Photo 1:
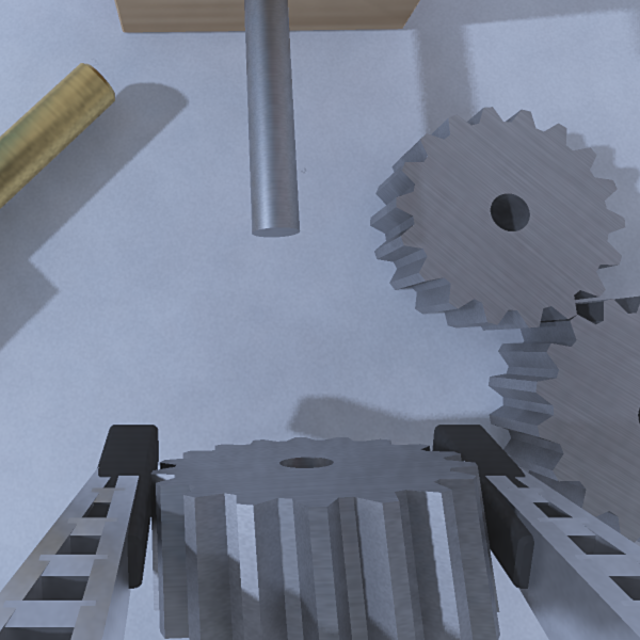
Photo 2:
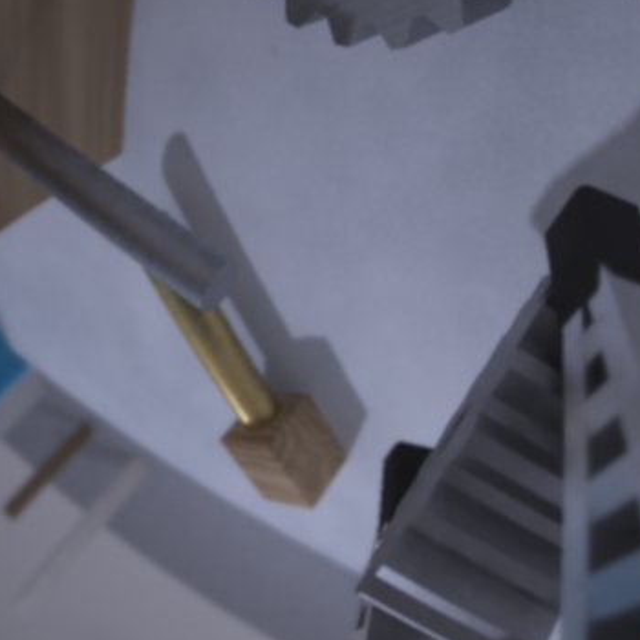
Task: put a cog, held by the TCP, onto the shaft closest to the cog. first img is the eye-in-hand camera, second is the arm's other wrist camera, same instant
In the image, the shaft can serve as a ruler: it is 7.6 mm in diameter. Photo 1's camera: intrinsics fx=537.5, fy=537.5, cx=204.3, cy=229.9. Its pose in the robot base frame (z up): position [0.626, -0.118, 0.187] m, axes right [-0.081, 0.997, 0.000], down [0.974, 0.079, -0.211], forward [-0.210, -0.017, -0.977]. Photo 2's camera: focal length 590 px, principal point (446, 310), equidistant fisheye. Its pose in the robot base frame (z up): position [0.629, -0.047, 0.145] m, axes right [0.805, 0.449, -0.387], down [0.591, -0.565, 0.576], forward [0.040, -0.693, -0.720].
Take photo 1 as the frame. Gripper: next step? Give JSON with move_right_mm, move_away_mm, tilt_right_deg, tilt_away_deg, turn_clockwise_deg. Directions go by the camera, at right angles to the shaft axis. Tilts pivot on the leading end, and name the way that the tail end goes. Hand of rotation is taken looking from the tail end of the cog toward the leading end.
{"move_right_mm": -3.0, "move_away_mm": -0.1, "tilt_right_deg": -2, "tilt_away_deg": 0, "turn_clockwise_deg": 0}
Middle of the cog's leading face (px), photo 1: (306, 462)
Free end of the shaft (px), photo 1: (275, 232)
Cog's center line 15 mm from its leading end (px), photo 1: (316, 577)
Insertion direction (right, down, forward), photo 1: [-0.01, -0.98, 0.21]
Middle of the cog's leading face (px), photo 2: (455, 427)
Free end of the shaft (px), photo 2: (220, 287)
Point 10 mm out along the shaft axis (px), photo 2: (281, 329)
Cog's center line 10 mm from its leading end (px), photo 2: (526, 470)
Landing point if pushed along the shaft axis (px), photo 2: (220, 273)
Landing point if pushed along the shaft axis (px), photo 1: (294, 231)
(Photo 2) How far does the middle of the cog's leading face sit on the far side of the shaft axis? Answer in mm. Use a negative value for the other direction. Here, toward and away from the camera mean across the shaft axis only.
-2.6
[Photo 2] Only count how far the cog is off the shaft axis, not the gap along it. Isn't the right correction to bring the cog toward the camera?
No
